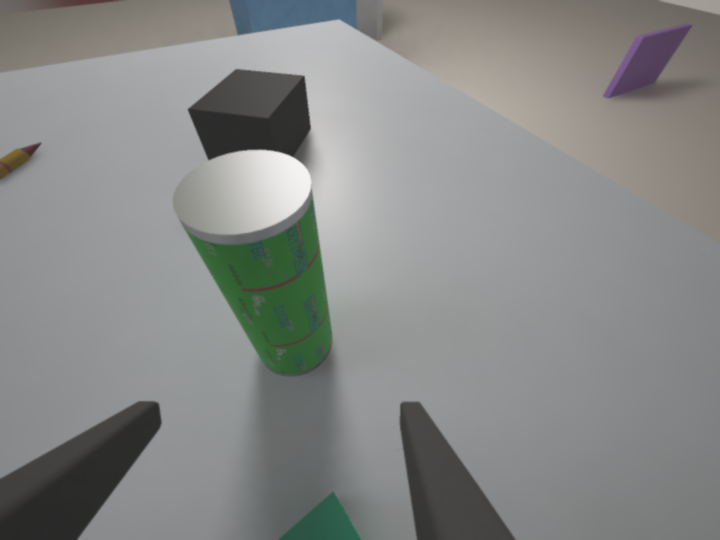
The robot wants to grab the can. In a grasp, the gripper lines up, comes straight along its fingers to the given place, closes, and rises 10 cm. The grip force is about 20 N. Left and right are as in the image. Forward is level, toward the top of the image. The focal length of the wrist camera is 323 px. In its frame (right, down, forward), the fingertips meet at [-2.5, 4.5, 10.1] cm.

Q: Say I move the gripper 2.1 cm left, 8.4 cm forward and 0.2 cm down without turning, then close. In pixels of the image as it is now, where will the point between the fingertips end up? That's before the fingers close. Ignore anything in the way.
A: [263, 229]

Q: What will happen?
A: It's held firmly, and lifts cleanly.

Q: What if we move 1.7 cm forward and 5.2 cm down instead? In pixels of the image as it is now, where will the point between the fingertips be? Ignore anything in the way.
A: [306, 406]

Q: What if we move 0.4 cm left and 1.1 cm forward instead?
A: [274, 378]

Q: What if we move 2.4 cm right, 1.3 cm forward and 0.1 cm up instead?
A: [355, 372]

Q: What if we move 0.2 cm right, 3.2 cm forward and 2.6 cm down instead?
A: [306, 353]
